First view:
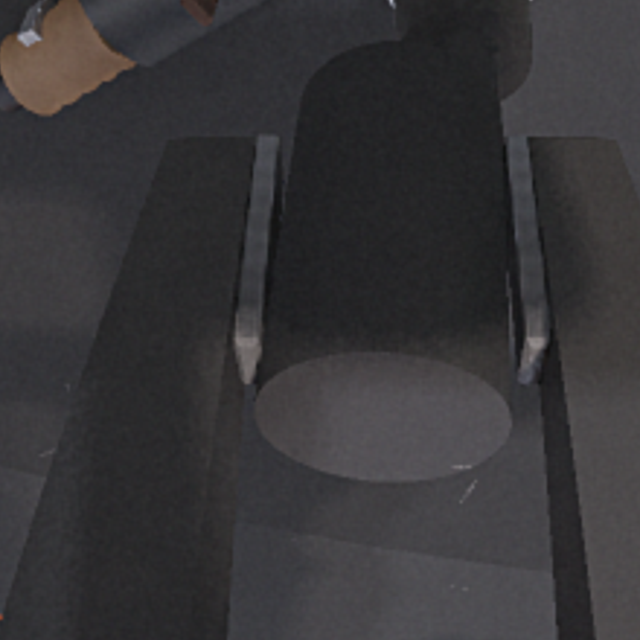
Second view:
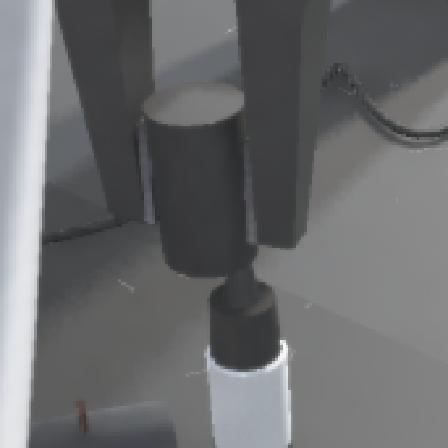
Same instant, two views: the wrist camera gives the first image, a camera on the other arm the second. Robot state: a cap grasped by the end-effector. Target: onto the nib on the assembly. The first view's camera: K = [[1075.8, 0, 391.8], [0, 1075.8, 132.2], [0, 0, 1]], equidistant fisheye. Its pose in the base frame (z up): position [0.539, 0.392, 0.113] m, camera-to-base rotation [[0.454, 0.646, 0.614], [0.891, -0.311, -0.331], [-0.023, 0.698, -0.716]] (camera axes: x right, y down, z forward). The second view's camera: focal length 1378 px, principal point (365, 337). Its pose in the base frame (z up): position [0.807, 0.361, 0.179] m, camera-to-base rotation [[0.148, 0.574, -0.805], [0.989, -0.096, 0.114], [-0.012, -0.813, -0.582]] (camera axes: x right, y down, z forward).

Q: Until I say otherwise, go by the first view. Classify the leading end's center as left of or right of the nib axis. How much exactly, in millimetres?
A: left, 6 mm
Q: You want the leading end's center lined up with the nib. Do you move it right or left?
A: right
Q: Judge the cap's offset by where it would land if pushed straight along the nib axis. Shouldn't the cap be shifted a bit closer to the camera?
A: No
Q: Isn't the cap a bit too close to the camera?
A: Yes
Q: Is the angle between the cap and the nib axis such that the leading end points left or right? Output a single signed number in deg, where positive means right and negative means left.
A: +1
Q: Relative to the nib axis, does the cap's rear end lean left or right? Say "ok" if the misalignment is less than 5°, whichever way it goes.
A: ok
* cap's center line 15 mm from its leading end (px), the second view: (202, 179)
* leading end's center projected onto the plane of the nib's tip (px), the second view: (211, 255)
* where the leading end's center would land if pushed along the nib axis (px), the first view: (400, 114)
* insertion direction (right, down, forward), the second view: [0.01, 0.81, 0.58]
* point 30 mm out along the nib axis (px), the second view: (227, 108)
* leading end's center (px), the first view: (400, 117)
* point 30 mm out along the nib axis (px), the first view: (477, 429)
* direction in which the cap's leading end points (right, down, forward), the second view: [0.03, 0.82, 0.58]
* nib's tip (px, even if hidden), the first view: (467, 119)
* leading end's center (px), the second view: (211, 253)
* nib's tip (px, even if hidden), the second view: (239, 261)
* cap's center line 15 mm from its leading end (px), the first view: (392, 255)
